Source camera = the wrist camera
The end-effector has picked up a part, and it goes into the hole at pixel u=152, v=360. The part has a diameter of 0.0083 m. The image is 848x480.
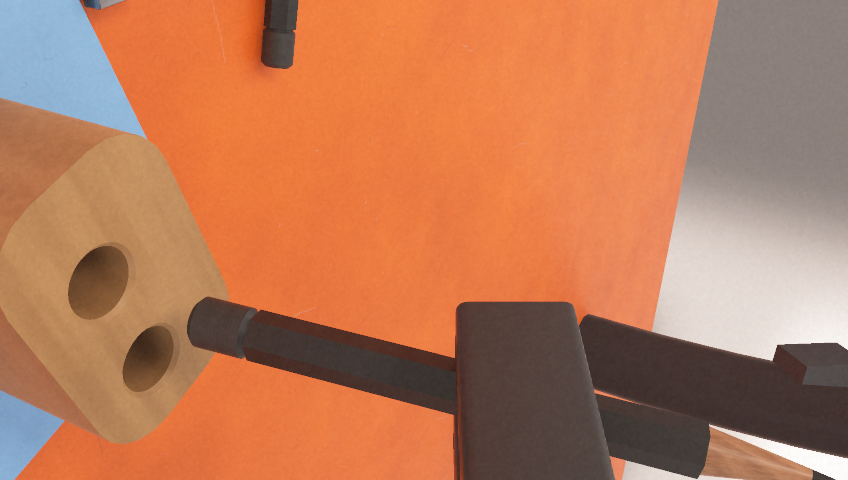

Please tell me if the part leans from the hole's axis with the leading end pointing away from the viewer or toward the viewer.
Toward

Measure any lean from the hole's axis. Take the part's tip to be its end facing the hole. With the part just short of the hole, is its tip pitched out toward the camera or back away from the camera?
Out toward the camera

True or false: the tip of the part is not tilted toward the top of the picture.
True

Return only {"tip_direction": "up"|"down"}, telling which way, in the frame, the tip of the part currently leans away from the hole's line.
{"tip_direction": "down"}

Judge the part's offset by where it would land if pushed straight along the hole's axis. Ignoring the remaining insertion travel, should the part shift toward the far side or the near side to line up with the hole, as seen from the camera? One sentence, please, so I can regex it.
It should shift toward the far side.

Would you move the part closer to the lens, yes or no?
No

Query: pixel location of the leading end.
(196, 320)

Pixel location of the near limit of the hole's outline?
(130, 352)

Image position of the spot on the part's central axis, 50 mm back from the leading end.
(501, 398)

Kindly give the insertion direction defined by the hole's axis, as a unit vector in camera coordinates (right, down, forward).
[-0.88, -0.25, 0.40]

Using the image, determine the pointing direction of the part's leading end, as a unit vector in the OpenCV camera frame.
[-0.96, -0.22, 0.18]

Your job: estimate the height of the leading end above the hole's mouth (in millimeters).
9 mm

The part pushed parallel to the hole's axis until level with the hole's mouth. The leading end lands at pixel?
(154, 304)
